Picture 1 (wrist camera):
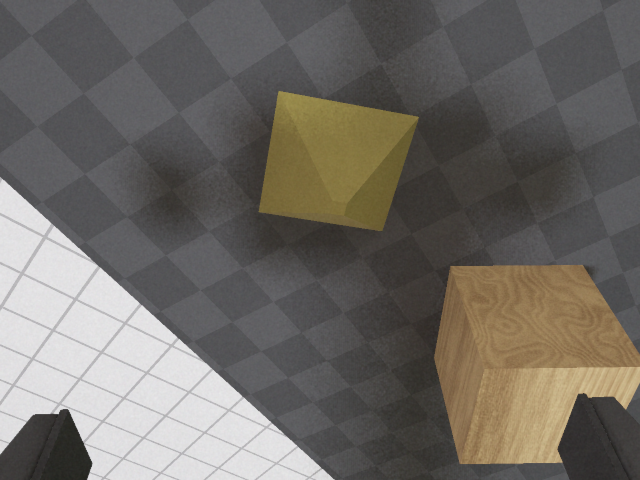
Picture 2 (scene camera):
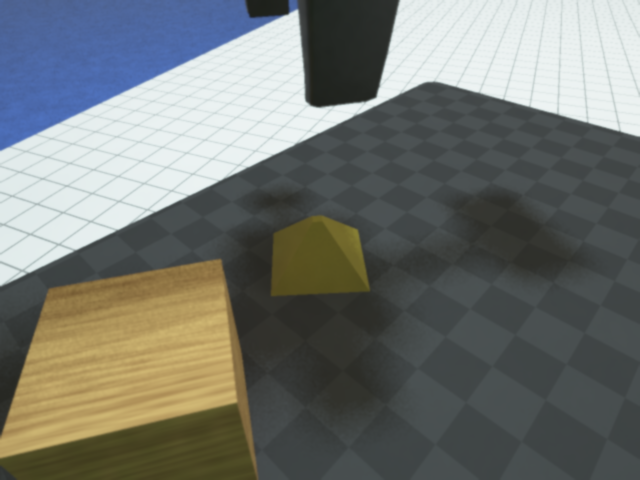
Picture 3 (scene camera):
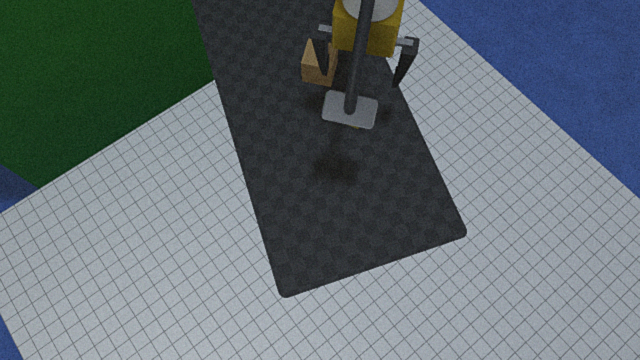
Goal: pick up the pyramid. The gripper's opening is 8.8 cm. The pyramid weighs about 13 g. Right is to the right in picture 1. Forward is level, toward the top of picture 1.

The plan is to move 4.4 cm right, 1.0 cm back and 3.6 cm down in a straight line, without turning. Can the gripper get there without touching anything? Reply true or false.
true
